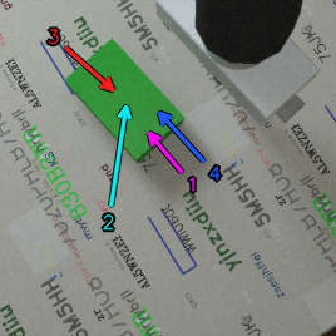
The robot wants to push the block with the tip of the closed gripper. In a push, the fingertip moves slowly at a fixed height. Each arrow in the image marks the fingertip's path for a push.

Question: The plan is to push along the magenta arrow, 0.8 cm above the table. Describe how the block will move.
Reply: It slides along with almost no turn.
